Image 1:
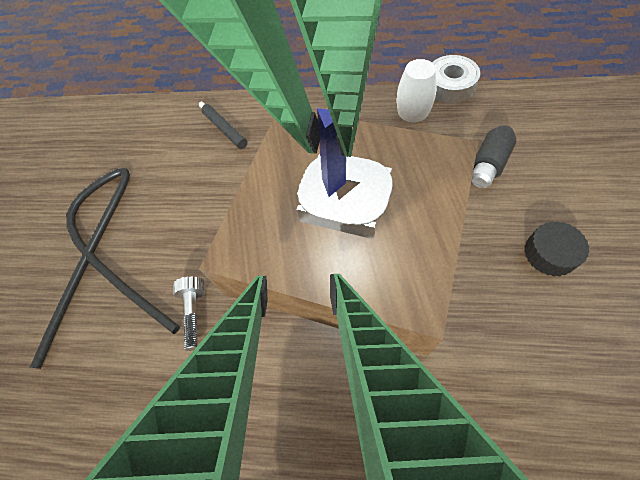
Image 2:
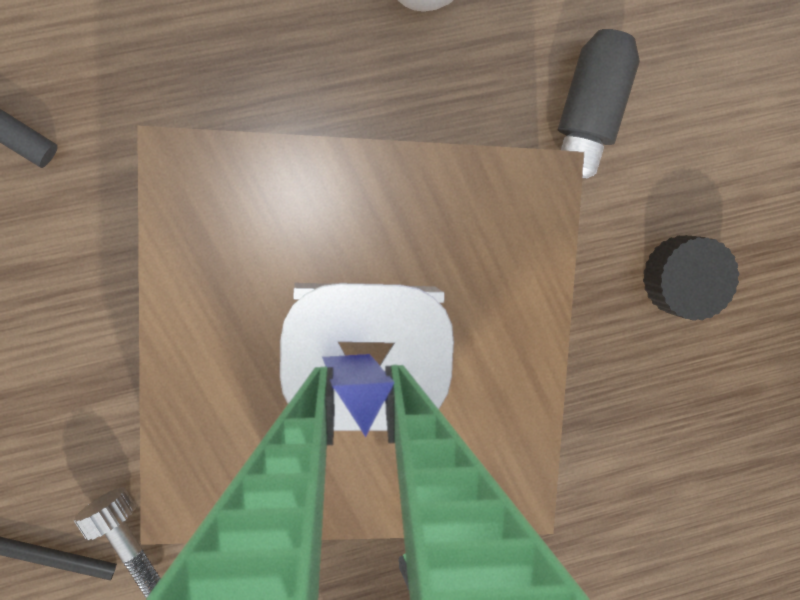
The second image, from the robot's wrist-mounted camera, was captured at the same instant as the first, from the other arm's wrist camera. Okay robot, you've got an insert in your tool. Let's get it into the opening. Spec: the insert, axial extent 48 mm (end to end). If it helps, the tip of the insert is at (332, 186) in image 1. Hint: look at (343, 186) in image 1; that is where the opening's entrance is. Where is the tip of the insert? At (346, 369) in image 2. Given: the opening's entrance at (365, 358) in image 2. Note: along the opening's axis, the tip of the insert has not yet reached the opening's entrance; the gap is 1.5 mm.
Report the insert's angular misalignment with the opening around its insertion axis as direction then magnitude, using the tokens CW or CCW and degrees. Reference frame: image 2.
CCW 3.8
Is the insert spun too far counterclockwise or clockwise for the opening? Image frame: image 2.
Counterclockwise
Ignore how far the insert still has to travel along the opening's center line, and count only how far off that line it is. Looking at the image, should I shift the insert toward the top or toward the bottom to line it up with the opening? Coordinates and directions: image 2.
Shift it toward the top of the image.
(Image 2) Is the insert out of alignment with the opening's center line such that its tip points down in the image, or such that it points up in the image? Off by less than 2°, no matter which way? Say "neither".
down
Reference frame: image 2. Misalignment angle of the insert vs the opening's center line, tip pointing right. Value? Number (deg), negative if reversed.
-1.0
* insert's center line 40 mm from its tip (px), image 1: (330, 130)
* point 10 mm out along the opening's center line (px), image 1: (343, 175)
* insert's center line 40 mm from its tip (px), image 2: (360, 395)
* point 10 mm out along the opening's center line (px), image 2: (369, 366)
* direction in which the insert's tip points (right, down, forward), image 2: [-0.16, -0.05, 0.99]
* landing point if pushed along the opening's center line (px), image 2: (345, 367)
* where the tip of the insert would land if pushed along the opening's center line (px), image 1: (332, 188)
